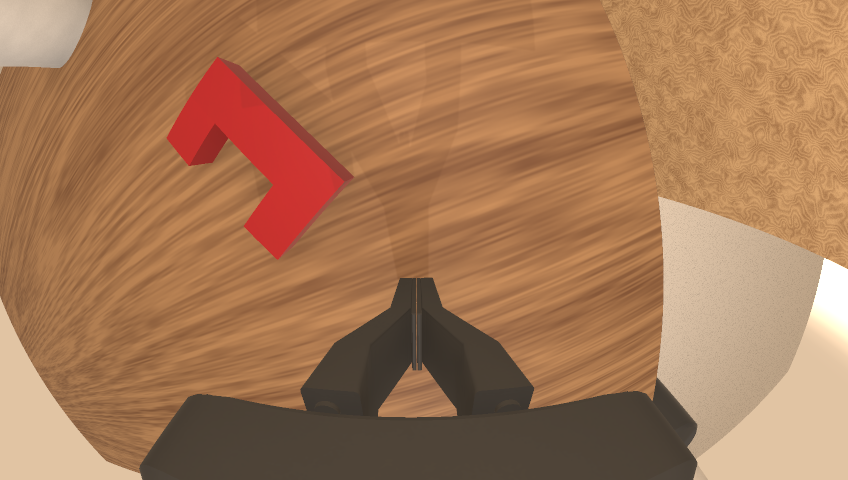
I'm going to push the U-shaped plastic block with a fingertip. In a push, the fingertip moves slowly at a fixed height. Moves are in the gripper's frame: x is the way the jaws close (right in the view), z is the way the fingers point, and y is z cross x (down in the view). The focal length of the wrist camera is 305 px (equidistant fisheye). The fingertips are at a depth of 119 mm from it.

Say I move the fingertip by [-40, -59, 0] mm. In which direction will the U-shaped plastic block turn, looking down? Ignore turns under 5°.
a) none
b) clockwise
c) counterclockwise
c

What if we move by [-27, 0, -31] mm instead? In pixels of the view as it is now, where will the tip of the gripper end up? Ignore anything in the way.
[331, 349]

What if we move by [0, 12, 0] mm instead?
[416, 329]
